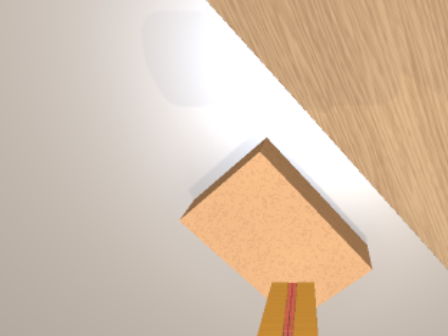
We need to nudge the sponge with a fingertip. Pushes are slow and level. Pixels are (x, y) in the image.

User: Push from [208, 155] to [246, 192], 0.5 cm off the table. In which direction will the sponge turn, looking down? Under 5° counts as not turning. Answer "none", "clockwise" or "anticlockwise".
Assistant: none
